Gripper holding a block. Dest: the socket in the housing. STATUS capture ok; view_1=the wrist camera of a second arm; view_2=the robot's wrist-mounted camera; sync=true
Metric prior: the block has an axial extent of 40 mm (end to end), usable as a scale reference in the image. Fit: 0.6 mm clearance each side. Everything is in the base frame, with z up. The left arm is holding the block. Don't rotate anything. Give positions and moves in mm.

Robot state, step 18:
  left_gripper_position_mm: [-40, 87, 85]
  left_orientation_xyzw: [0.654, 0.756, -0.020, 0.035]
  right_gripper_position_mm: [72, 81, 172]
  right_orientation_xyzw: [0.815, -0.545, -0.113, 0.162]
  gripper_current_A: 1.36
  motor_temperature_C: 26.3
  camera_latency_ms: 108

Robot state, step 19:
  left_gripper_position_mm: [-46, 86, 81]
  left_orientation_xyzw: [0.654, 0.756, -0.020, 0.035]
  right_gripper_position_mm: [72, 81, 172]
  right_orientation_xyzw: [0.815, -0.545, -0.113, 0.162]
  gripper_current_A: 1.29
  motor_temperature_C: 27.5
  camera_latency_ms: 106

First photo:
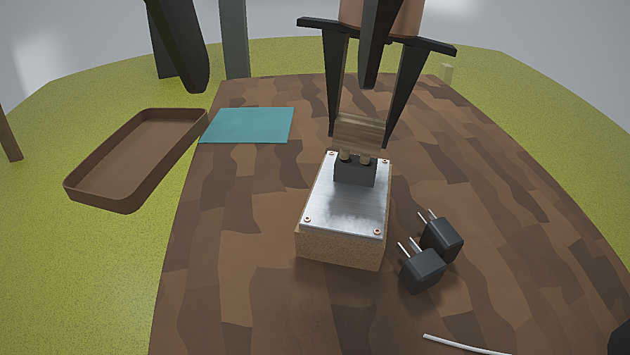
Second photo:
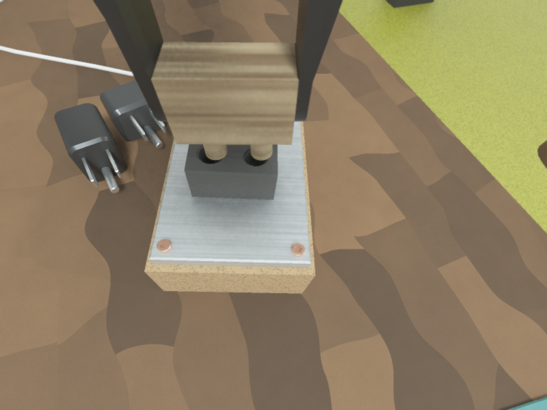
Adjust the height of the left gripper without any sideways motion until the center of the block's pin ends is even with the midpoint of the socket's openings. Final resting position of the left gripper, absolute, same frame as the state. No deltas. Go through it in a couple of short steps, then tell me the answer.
Now at [-46, 86, 81]
Move by [0, 0, -1]
x: -46 + 0 = -46
y: 86 + 0 = 86
z: 81 - 1 = 80
=> [-46, 86, 80]
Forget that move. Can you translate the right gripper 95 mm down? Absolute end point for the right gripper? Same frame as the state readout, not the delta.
[72, 81, 77]
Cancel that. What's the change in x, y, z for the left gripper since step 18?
[-6, -1, -4]
